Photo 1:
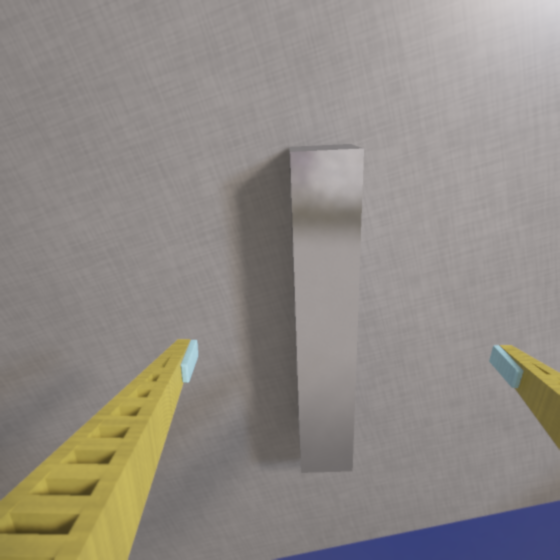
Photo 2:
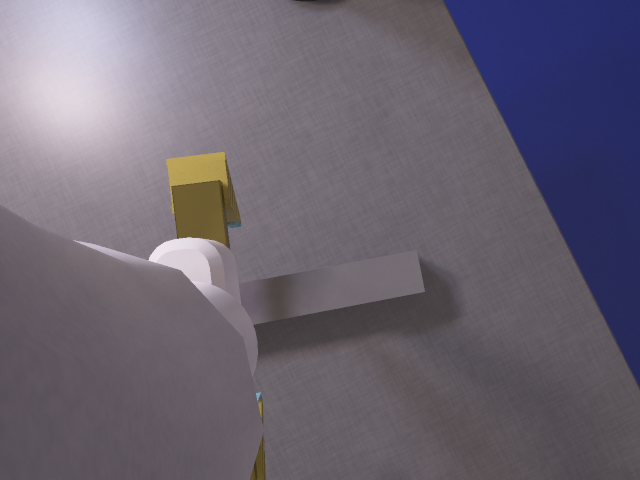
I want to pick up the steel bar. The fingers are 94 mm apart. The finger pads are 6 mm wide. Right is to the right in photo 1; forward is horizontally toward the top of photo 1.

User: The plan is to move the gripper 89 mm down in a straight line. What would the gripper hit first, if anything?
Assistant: The table
